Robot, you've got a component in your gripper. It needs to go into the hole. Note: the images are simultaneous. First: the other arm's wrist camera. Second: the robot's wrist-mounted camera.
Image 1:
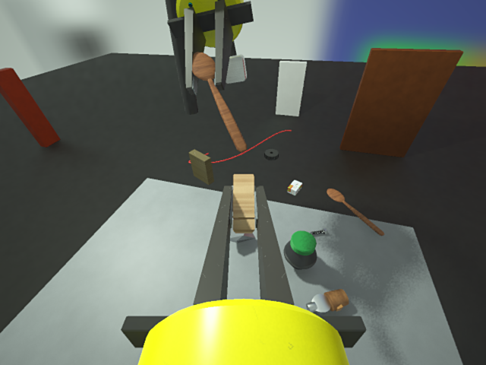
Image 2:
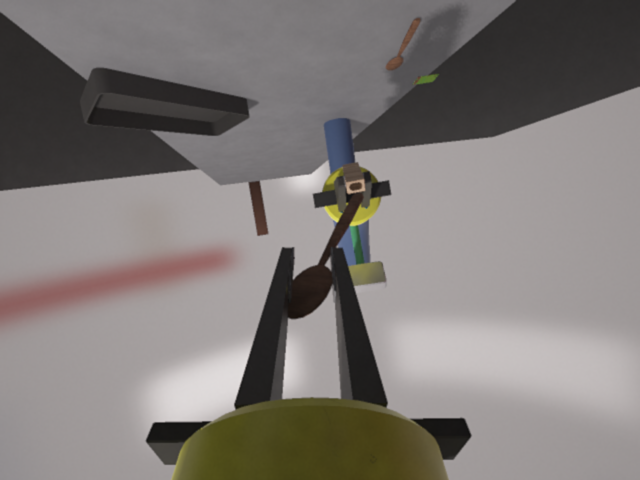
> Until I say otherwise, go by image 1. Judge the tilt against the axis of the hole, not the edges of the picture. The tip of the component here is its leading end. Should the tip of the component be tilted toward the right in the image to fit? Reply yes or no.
no
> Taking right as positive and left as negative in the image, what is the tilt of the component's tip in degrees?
23°
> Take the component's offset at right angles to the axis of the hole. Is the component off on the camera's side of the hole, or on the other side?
the other side
